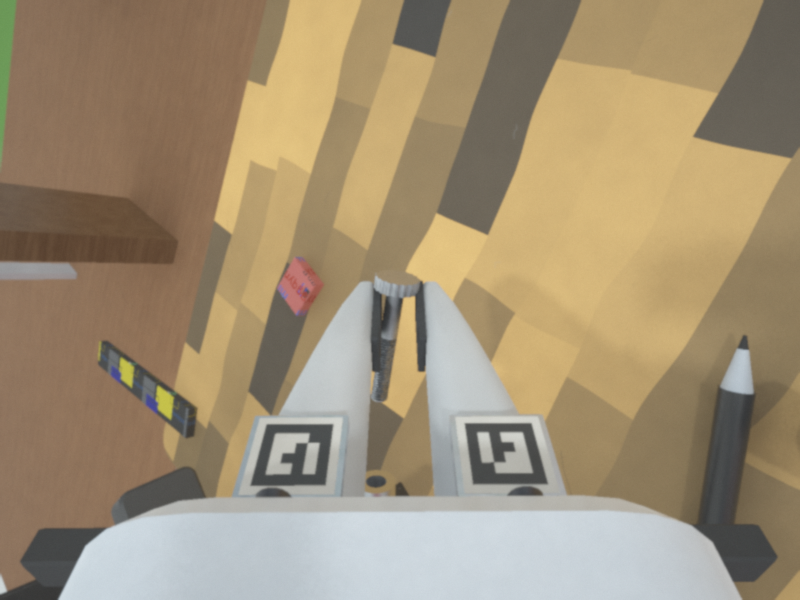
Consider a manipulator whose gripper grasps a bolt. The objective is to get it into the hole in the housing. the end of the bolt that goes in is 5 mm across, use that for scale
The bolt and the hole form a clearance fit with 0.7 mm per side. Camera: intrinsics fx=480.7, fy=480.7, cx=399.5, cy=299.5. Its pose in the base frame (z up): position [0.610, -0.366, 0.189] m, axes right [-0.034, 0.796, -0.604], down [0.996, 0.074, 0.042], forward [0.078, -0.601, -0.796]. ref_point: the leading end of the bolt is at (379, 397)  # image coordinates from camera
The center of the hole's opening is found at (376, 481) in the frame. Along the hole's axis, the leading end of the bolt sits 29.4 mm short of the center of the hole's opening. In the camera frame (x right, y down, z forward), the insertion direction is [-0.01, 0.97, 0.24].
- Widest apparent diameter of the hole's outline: 21 px
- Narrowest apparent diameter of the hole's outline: 12 px
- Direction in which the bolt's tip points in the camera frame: [-0.15, 0.92, 0.36]

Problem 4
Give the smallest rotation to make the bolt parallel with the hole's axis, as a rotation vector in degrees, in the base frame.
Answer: [1, -1, 11]

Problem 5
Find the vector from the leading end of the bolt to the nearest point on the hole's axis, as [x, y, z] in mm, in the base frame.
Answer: [-0.4, -2.3, -1.3]

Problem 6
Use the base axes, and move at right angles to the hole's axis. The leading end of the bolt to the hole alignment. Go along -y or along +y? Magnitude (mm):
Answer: 2 mm -y

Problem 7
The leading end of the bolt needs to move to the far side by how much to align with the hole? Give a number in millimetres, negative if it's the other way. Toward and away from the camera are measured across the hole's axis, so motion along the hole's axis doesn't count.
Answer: +2

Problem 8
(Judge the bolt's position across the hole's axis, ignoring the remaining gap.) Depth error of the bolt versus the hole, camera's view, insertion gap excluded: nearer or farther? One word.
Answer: nearer

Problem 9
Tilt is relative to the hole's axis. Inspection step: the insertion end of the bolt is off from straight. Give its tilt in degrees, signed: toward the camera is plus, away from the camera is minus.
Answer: -8.1°

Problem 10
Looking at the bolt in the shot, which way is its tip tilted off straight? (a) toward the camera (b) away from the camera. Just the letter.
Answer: b

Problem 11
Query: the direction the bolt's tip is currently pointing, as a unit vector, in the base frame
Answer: [0.95, -0.27, -0.16]
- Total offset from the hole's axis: 3 mm
